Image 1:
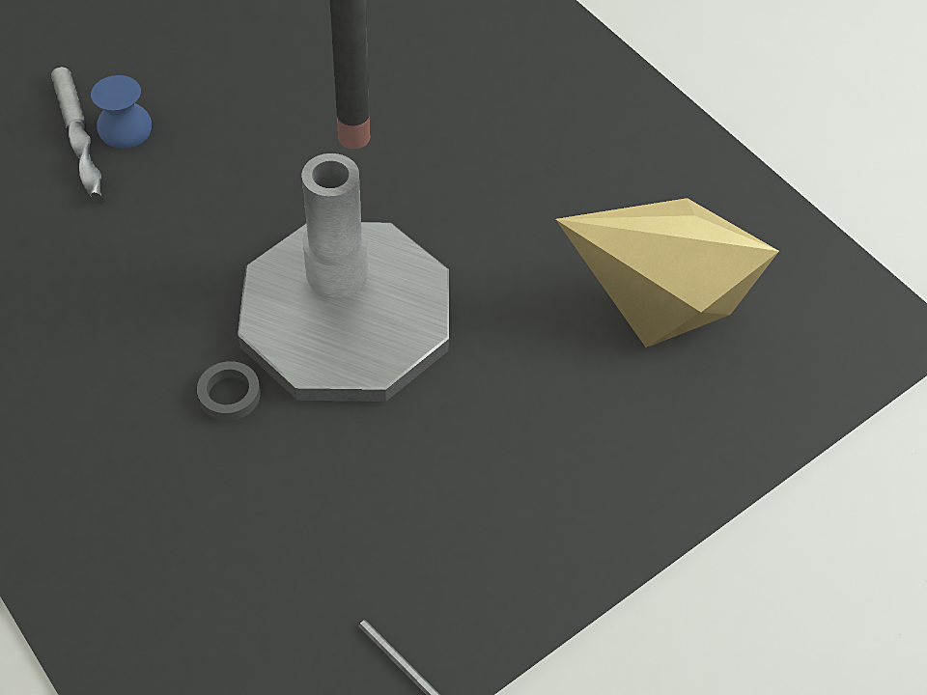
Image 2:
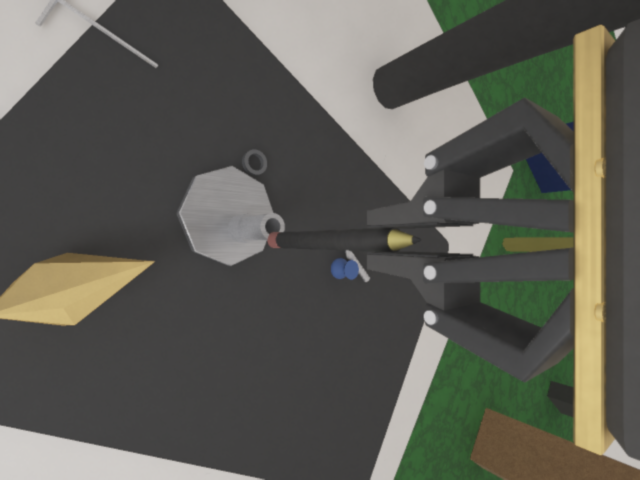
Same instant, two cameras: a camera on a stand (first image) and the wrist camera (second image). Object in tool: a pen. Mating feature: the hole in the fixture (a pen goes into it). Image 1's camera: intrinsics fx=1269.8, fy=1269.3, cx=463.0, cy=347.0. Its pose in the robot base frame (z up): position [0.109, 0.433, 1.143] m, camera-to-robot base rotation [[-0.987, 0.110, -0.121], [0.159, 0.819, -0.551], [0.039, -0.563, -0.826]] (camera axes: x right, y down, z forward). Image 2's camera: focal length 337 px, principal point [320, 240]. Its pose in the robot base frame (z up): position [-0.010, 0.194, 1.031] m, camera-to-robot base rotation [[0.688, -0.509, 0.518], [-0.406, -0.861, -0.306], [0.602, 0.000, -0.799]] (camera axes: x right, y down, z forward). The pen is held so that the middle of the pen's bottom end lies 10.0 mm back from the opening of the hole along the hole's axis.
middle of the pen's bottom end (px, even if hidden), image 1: [354, 139]
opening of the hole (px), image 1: [330, 174]
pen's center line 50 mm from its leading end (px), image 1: [348, 22]
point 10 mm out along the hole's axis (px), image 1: [329, 154]
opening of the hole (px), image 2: [272, 226]
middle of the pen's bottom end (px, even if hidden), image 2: [273, 239]
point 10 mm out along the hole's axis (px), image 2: [280, 226]
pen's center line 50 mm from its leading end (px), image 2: [318, 239]
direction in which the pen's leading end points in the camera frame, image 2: [-0.60, 0.00, 0.80]
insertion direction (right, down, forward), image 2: [-0.60, 0.00, 0.80]
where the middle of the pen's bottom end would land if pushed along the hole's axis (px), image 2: [266, 239]
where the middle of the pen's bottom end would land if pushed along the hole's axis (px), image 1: [355, 159]
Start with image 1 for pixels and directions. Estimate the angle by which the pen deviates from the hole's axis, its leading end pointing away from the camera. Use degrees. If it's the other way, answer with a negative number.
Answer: 0.0
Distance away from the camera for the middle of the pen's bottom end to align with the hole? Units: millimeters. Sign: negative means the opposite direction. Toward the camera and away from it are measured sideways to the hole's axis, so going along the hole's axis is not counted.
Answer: -6
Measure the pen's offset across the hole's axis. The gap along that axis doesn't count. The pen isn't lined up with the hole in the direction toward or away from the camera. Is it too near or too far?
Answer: Too far
